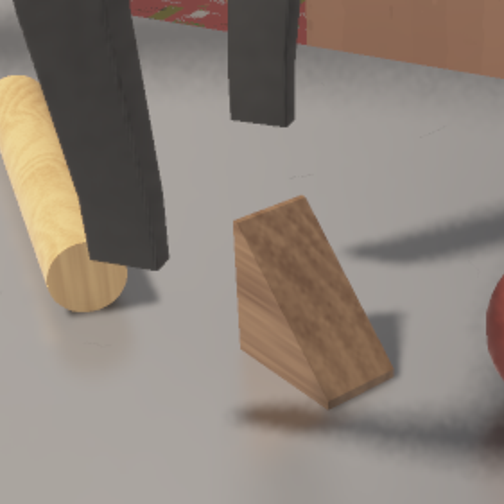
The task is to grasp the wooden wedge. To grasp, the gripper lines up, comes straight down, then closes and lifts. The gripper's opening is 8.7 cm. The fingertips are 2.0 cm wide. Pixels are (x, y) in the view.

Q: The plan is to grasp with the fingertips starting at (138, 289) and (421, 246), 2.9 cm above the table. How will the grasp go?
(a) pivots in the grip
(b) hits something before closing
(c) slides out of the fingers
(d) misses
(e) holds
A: e
